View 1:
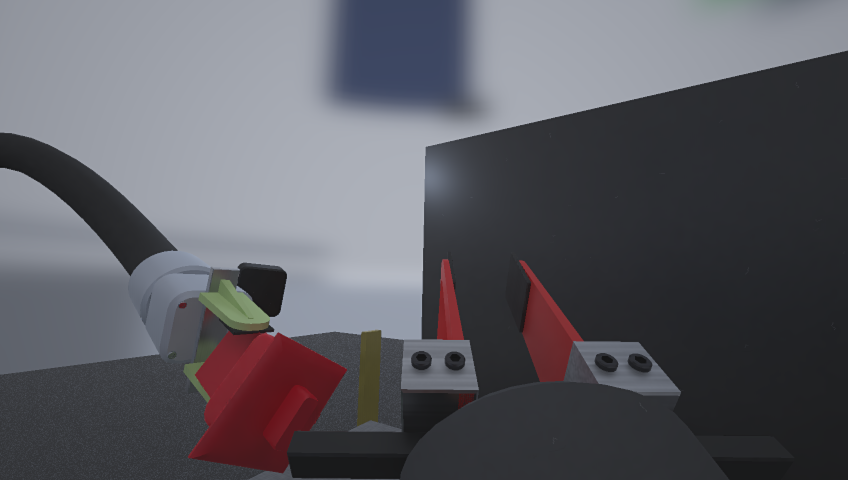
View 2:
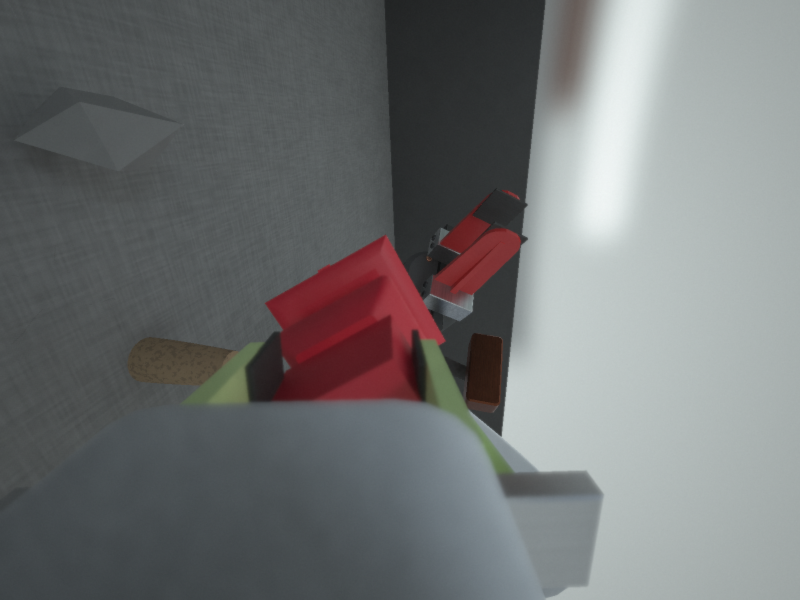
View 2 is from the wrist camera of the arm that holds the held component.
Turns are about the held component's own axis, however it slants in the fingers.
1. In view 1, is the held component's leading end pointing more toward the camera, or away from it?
toward
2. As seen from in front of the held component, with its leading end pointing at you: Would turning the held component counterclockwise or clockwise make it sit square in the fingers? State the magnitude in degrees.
29° counterclockwise
